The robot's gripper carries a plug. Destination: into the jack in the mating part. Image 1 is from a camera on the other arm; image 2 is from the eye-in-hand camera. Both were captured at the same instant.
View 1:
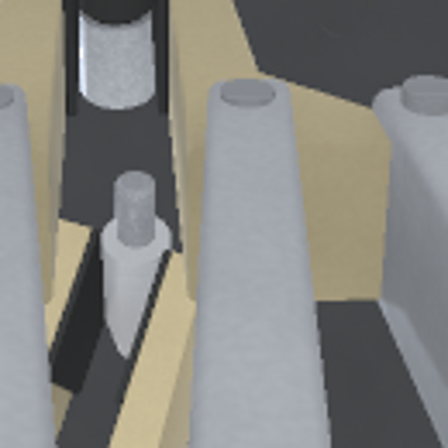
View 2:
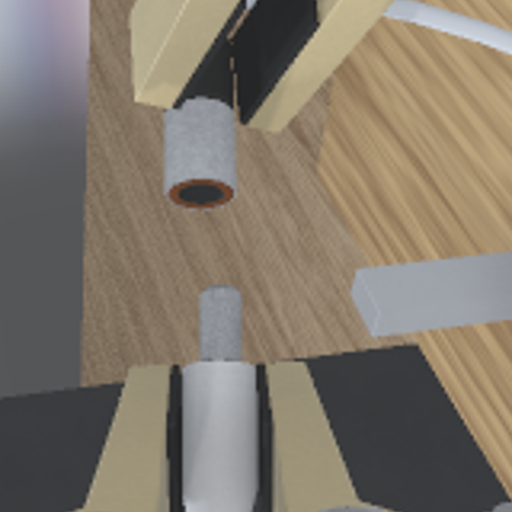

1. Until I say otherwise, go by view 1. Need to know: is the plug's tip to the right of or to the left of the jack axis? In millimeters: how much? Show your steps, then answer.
Tip at x=134, y=180, jack at x=118, y=87
Gap along the axis ≈ 14.2 mm
Pushed straight in, it lands at x=133, y=94
Its miss has a component of 14.6 px to the right
Scale that way ≈ 7.65 px/mm
Offset = 14.6 / 7.65 = 1.9 mm
Answer: Right, 1.9 mm
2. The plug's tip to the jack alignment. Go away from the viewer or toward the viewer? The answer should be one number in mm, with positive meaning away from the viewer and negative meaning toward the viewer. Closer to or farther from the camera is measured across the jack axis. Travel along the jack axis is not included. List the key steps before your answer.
View 1: tip at x=134, y=180, jack at x=118, y=87
View 2: tip at x=221, y=288, jack at x=201, y=194
Let g be the gap along the axis, d the offset away from view 1's camera, and s the offset to the right in view 1
s ≈ 1.9 mm
In view 1 it looks 12.7 mm out along the axis: 0.83 g - 0.56 d = 12.7
In view 2 it looks 12.5 mm out along the axis: 0.9 g + 0.4 d + 0.18 s = 12.5
Solving: g = 14.2 mm, d = -1.6 mm
Answer: 1.6
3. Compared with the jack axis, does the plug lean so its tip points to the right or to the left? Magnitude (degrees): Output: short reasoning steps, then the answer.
Tip at x=134, y=180
20 mm back along its center line: x=137, y=281
If it were straight, that would be at x=137, y=291
The difference has a component of 0.6 px to the right
At about 6.96 px/mm, that's 0.6 / 6.96 = 0.1 mm
Its rear end leans asin(0.1 / 20) = 0° that way
Answer: 0°
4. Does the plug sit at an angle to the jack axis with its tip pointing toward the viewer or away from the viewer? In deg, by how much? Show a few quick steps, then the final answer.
Tip at x=134, y=180
20 mm back along its center line: x=137, y=281
If it were straight, that would be at x=137, y=291
The difference has a component of 9.1 px away from the viewer
At about 4.84 px/mm, that's 9.1 / 4.84 = 1.9 mm
Its rear end leans asin(1.9 / 20) = 5° that way, so its tip points toward the viewer
Answer: Toward, 5°
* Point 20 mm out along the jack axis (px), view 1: x=121, y=206
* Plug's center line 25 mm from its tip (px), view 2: x=219, y=475
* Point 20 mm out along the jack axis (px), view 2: x=204, y=331
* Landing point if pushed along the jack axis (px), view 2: x=218, y=191
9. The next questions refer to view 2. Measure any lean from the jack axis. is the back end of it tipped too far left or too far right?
left
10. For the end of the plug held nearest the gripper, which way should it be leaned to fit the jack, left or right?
right
